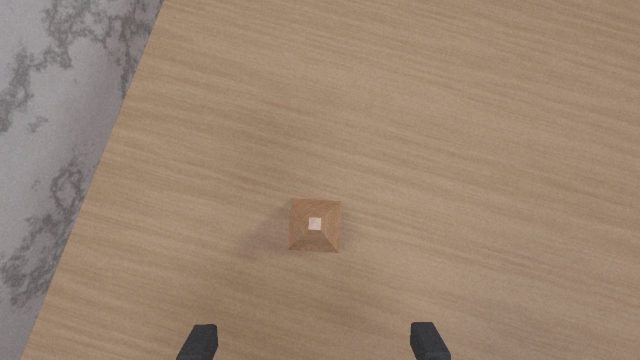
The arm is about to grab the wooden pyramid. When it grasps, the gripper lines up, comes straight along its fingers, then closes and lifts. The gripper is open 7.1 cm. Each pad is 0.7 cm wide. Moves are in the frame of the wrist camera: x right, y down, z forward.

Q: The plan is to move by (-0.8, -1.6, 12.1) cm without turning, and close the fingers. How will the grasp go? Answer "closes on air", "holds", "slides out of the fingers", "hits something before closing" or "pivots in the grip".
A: holds

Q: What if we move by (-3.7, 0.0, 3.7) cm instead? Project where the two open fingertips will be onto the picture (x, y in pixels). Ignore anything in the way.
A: (166, 298) and (313, 297)

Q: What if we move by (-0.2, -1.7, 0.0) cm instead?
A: (213, 289) and (405, 287)

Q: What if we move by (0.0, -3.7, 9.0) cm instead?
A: (261, 211) and (371, 211)

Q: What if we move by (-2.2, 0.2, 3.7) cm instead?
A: (196, 303) and (343, 301)

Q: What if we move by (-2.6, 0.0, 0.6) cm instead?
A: (155, 327) and (338, 325)

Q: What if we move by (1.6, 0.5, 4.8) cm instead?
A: (277, 301) and (415, 299)

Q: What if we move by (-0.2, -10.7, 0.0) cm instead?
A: (212, 45) and (404, 46)

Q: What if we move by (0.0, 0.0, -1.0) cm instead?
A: (208, 349) and (417, 346)
